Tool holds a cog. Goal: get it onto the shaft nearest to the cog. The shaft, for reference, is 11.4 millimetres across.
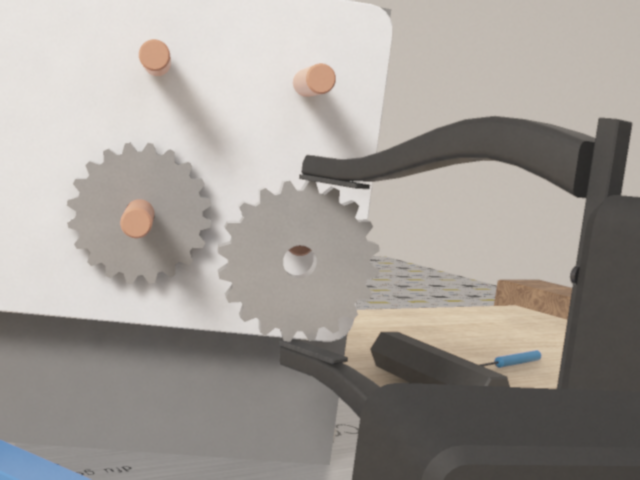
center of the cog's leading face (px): [297, 258]
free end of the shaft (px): [300, 241]
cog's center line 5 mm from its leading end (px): [299, 260]
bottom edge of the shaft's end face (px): [300, 254]
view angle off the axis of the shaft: 11°
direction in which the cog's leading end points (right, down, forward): [-0.15, -0.13, 0.98]
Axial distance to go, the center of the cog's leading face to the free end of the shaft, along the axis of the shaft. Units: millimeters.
Hard to tell from nearly end-on: about 3 to 39 mm. A look from the side would help.
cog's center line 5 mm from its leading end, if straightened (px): [299, 260]
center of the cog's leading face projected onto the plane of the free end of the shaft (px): [291, 251]
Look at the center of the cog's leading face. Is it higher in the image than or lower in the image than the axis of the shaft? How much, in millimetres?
3.9 mm lower
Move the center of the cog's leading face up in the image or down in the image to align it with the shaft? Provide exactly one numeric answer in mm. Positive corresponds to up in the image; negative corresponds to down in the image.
3.9
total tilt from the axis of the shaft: 0°
